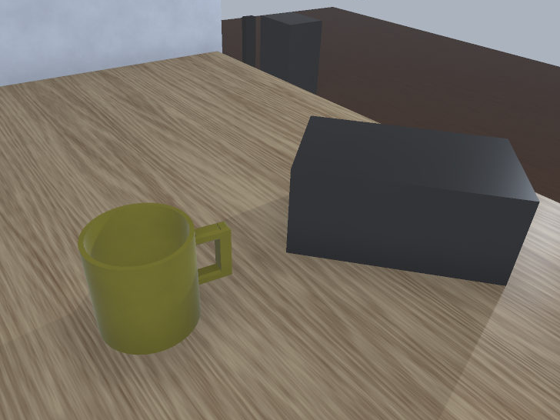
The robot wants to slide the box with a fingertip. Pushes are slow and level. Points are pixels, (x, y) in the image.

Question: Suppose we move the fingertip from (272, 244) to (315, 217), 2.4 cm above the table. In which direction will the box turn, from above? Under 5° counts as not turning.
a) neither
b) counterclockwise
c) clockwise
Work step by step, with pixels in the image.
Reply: In the image, it goes mostly right.
The center of mass is at (400, 193). Projected to the push's height, it's at (396, 211).
The push's line passes above the center of mass.
Pushing right, above the center of mass, turns it clockwise.
Answer: c
